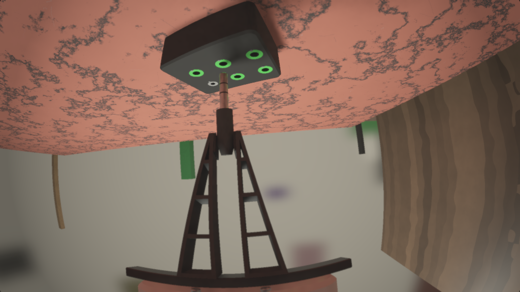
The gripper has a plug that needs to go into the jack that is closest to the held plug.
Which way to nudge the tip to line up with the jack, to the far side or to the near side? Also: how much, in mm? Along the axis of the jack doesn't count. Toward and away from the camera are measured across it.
0.0 mm

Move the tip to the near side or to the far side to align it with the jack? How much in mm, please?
0.0 mm

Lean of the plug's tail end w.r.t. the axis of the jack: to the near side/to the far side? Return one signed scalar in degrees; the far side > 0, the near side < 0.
0
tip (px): [223, 73]
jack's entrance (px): [223, 63]
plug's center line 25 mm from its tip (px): [224, 103]
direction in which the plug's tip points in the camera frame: [-0.08, -0.99, 0.10]
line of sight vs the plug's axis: 61°
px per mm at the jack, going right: 1.3
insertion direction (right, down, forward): [-0.08, -0.99, 0.10]
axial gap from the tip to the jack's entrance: 9.0 mm
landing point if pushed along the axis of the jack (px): [223, 63]
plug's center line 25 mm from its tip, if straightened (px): [224, 103]
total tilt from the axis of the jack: 0°
